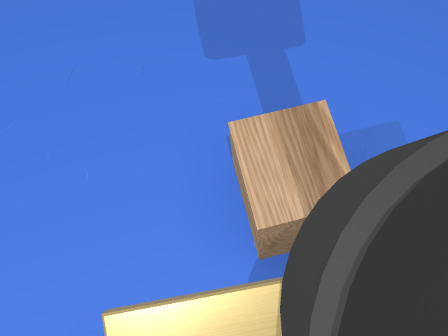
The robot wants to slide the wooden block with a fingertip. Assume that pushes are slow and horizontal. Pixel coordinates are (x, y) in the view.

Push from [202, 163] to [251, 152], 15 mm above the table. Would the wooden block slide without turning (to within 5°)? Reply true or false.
false
